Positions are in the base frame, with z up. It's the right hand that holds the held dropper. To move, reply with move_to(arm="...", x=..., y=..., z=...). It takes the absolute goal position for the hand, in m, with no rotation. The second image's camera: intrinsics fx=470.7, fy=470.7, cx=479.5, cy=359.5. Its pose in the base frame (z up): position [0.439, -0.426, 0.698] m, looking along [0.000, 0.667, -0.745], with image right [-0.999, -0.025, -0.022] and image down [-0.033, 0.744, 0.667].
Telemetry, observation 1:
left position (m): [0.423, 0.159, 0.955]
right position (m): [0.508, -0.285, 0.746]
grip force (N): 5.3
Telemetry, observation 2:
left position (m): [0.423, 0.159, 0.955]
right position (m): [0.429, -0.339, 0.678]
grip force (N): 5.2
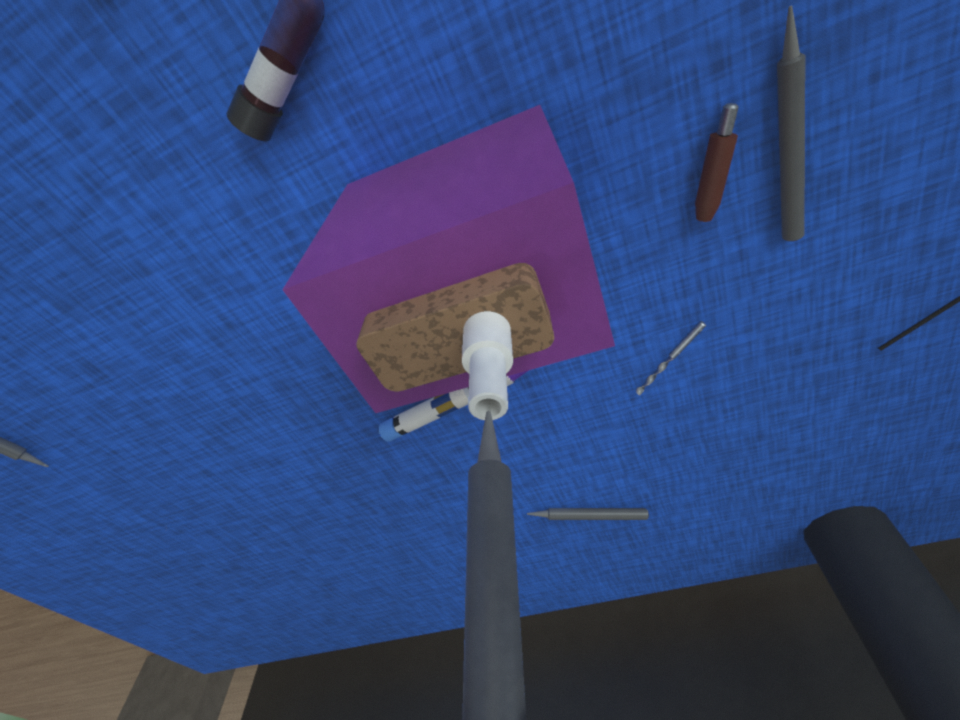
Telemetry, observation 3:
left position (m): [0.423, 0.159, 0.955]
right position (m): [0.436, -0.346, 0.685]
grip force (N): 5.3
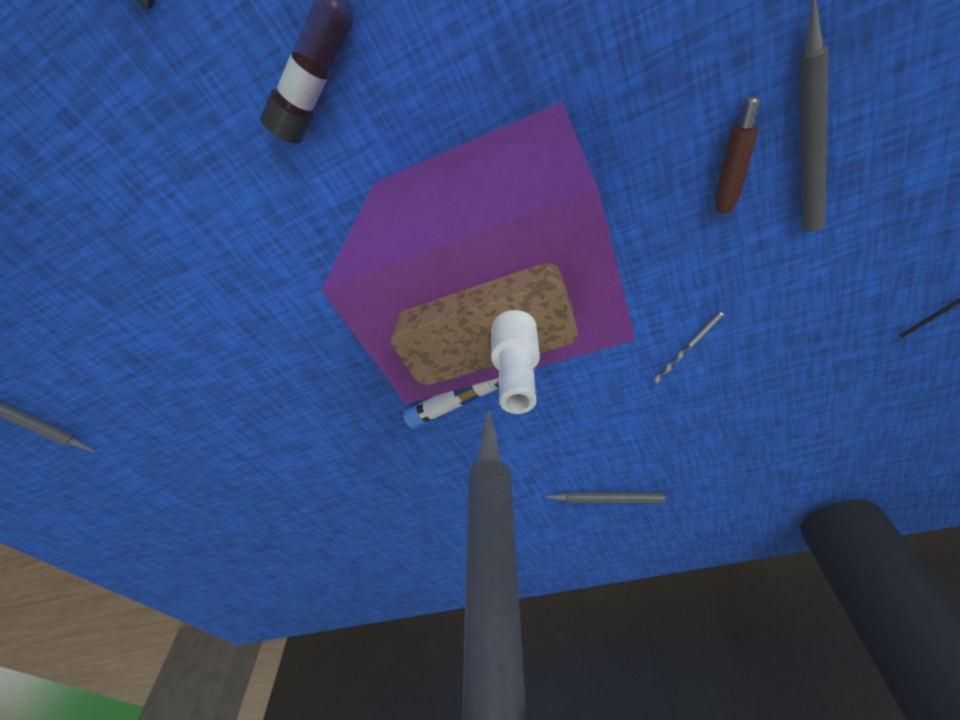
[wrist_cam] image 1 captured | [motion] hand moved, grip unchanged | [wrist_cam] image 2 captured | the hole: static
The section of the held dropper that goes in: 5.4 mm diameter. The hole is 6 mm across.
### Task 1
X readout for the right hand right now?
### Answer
0.436 m

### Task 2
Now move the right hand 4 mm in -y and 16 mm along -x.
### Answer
move_to(arm="right", x=0.420, y=-0.350, z=0.685)

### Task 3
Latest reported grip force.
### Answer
5.3 N
